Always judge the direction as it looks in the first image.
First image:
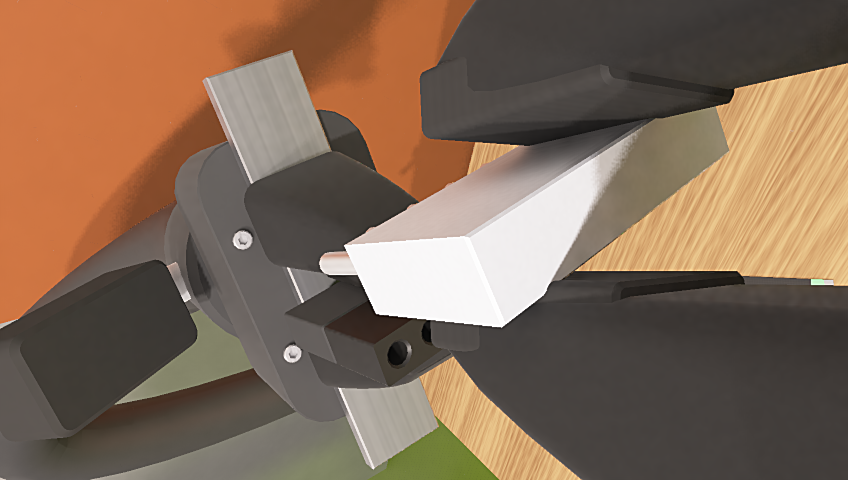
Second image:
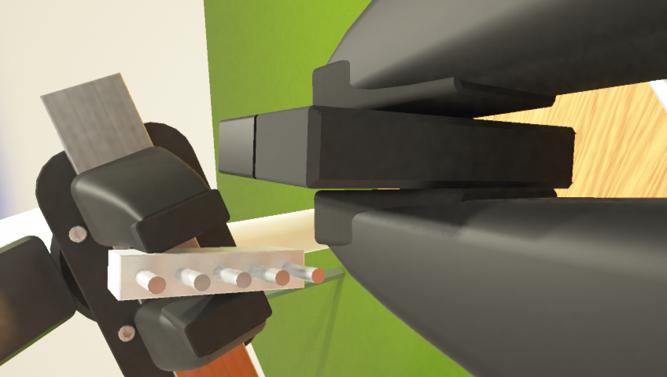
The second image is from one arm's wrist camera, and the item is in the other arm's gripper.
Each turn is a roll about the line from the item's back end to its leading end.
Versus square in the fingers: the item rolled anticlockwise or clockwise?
anticlockwise
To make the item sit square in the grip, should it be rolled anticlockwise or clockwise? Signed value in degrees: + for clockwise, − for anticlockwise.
25
